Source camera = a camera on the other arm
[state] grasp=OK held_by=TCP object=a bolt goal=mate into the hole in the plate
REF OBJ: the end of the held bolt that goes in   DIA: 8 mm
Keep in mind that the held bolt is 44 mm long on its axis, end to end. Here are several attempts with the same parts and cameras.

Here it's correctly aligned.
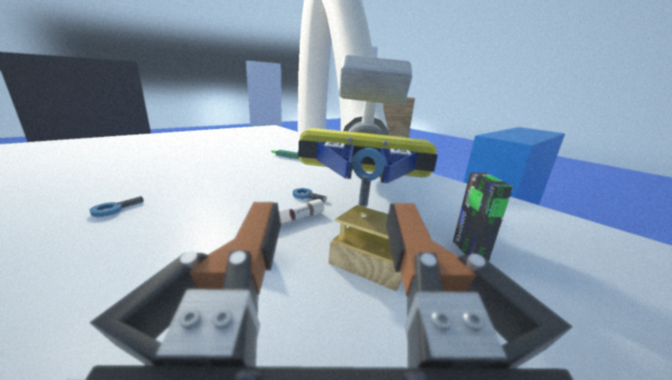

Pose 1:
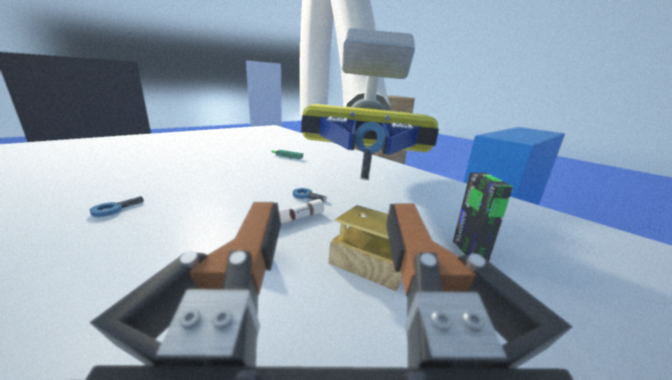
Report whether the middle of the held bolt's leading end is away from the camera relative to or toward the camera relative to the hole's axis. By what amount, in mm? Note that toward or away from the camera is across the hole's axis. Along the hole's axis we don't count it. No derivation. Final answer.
Away, 2.7 mm
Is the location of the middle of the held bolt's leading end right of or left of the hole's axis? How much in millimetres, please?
Left, 1.4 mm
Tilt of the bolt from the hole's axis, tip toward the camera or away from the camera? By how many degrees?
Toward, 20°
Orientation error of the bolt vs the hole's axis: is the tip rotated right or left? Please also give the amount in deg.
0°

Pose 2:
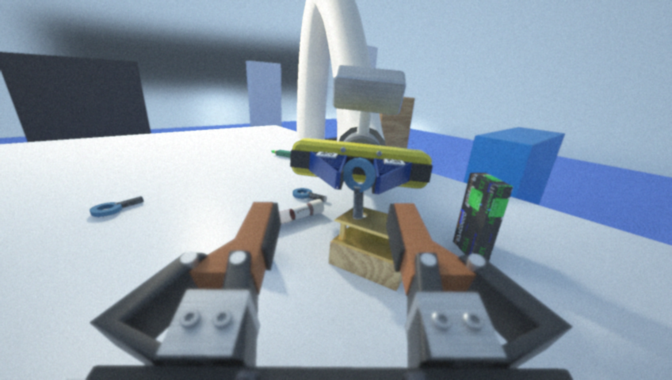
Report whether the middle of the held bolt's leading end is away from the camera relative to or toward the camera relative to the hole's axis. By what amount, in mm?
Toward, 11.0 mm
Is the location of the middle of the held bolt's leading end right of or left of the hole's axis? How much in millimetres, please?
Left, 2.5 mm
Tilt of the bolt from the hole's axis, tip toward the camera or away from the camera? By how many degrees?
Toward, 3°
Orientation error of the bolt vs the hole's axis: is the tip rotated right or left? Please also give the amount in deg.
Right, 6°

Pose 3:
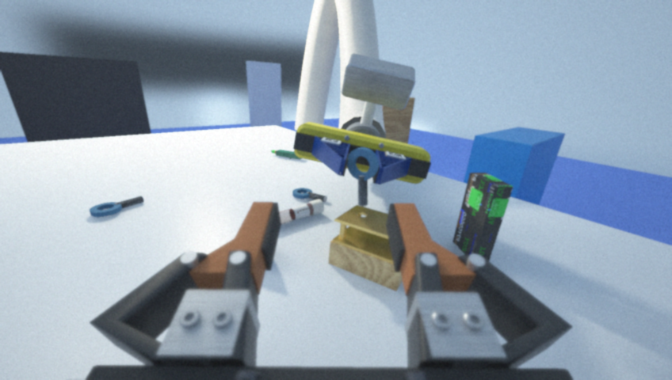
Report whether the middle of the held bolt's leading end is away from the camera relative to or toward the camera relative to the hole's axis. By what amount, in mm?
Away, 1.3 mm
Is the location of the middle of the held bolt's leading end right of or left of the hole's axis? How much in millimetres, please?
Left, 0.1 mm
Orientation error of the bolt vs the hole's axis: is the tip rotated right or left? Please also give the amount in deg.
Right, 7°

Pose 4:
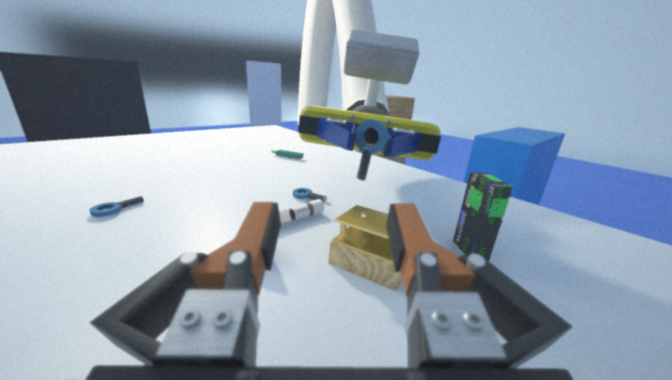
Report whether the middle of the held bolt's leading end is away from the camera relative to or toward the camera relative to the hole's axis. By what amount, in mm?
Away, 0.3 mm
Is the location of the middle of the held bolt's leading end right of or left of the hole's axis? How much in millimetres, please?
Left, 4.2 mm
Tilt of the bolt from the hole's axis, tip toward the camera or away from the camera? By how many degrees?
0°
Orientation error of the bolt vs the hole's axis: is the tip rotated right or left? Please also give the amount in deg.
Left, 7°

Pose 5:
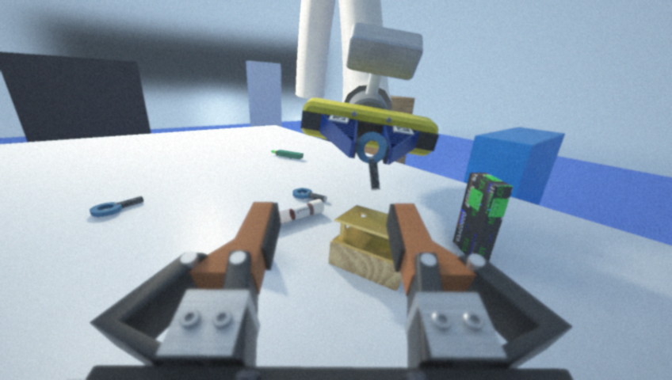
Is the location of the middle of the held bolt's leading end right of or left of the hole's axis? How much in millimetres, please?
Right, 8.1 mm
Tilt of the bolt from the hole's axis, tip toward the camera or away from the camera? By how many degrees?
Toward, 23°
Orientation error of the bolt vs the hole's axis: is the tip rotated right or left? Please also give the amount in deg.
Right, 14°

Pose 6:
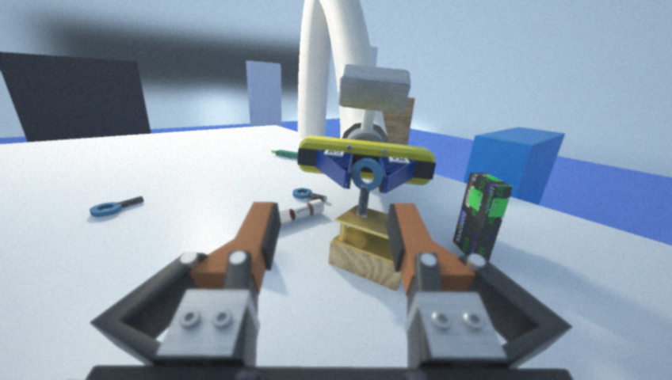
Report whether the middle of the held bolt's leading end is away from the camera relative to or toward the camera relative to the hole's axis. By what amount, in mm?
Toward, 0.1 mm
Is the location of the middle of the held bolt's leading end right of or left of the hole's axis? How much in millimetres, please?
0.0 mm
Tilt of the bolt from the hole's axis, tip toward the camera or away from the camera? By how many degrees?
0°
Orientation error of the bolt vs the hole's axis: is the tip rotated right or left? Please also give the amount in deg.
0°

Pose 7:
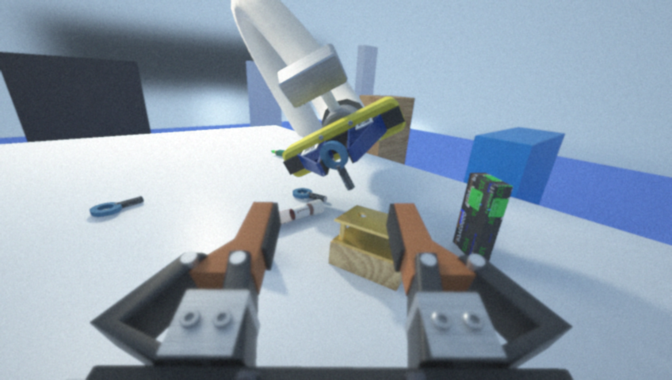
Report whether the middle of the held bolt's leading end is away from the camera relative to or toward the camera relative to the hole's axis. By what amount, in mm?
Away, 23.7 mm
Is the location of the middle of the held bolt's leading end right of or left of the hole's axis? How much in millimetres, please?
Left, 11.1 mm
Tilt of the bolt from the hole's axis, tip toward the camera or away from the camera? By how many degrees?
Away, 8°
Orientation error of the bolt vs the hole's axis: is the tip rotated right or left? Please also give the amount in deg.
Right, 31°
